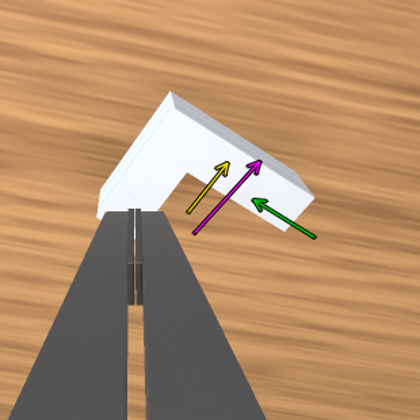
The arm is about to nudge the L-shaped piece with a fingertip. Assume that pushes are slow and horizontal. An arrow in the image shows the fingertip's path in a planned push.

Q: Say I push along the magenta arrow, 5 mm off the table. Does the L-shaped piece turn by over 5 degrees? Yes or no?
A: Yes
